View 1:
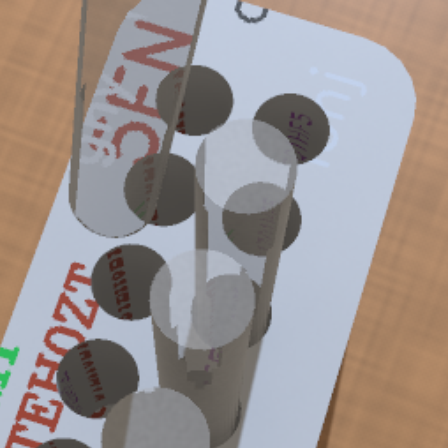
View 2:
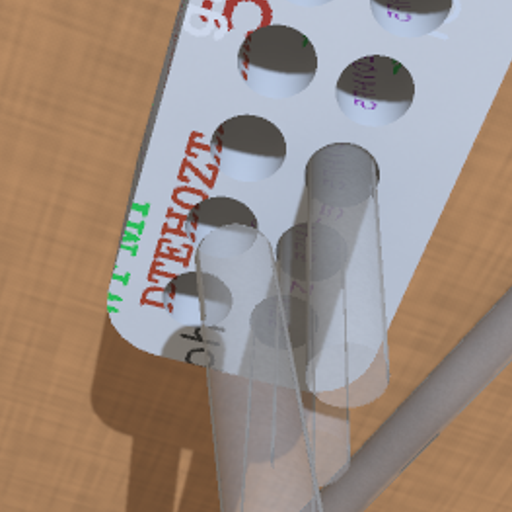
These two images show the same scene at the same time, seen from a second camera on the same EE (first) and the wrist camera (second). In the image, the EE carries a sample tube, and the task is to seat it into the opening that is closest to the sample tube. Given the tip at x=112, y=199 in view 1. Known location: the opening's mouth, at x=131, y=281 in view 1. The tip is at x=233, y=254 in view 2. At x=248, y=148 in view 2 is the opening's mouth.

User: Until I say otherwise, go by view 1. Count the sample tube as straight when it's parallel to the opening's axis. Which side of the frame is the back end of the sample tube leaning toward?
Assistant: Right

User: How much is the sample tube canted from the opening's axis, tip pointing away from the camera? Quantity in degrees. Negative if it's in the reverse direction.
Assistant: 0
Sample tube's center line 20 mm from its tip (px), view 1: x=124, y=123
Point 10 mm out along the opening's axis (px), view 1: x=127, y=258
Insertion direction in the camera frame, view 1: [-0.04, 0.22, 0.97]
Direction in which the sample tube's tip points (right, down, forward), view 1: [-0.17, 0.24, 0.96]
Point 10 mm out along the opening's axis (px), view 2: x=245, y=180
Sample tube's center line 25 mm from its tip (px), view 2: x=249, y=360
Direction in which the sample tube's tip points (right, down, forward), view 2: [-0.13, -0.60, 0.79]
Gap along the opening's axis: 31 mm
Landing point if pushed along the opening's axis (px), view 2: x=243, y=147
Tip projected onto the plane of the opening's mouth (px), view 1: x=126, y=280
